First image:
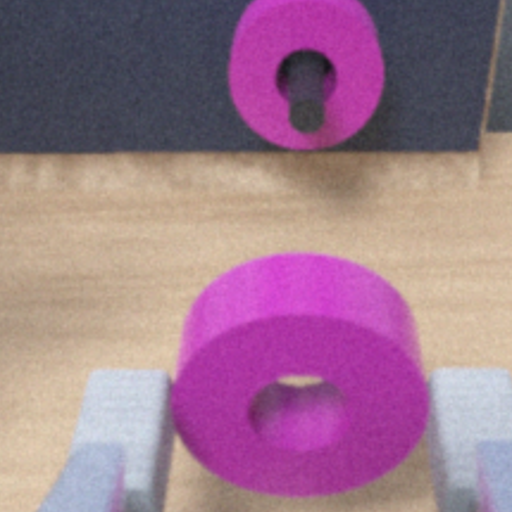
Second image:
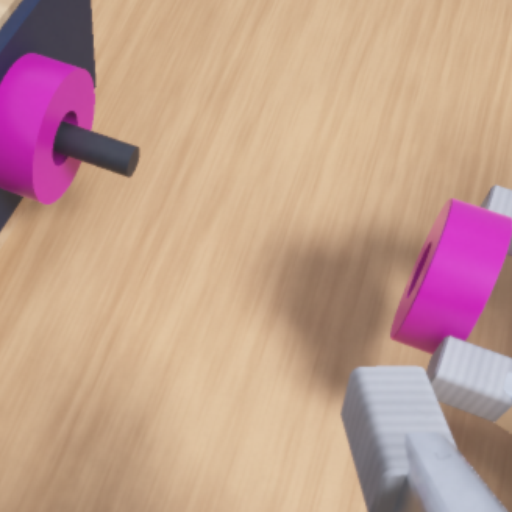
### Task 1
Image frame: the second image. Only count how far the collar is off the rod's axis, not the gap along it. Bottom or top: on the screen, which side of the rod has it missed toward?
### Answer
bottom
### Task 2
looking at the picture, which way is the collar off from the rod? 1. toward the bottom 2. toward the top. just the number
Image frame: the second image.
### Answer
1
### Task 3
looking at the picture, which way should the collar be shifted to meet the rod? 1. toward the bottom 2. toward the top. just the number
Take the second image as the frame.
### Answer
2
